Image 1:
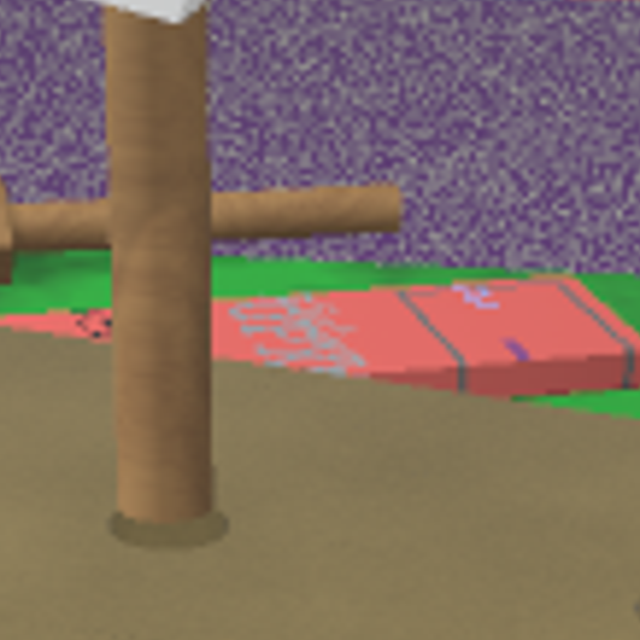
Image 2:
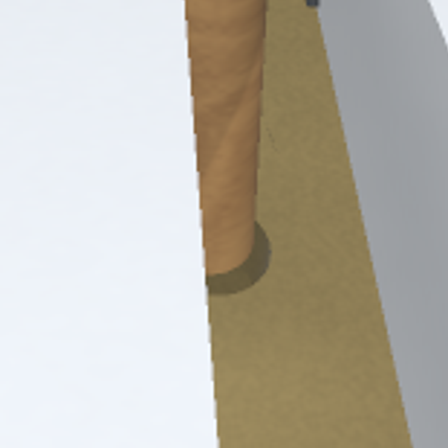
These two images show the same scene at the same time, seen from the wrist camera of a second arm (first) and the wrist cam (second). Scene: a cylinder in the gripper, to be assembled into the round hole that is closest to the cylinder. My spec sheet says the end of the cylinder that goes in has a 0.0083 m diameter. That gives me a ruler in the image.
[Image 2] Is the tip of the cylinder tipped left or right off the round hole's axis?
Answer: right
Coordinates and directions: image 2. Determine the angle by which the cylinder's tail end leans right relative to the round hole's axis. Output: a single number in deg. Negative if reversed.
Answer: -3.1
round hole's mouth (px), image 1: [168, 524]
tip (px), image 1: [165, 505]
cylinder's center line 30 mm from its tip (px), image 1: [158, 161]
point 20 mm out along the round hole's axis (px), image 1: [167, 306]
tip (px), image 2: [207, 237]
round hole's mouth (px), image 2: [212, 248]
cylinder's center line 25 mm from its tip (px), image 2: [215, 31]
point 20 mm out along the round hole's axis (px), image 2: [231, 87]
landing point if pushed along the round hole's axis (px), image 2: [206, 249]
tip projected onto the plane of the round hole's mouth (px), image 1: [165, 522]
